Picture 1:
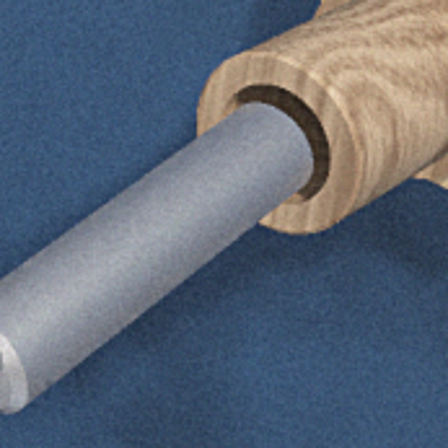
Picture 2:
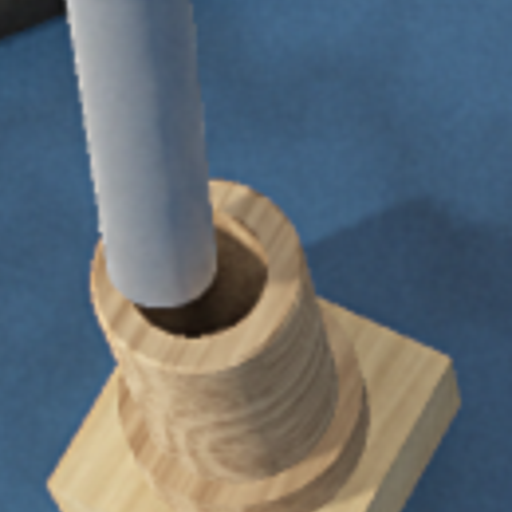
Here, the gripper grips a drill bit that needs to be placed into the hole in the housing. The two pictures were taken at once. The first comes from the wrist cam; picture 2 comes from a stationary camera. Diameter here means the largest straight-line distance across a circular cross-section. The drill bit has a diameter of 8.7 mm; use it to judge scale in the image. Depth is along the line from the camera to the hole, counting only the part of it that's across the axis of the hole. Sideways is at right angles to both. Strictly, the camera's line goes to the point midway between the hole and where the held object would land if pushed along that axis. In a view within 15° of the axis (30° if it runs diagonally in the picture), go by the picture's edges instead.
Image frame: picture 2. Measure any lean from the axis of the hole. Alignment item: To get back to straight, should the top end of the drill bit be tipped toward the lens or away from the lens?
The top end should be tipped 6.0° toward the lens.
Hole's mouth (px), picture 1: (274, 144)
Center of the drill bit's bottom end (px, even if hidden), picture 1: (276, 142)
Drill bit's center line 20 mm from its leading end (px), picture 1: (138, 247)
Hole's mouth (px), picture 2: (197, 272)
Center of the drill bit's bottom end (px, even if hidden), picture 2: (162, 268)
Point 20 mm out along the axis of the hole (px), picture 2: (154, 154)
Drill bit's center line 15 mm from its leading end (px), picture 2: (148, 154)
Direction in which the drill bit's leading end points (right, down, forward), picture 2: [-0.05, 0.44, 0.90]
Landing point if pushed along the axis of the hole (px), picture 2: (168, 283)
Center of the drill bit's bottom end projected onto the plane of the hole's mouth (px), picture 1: (292, 133)
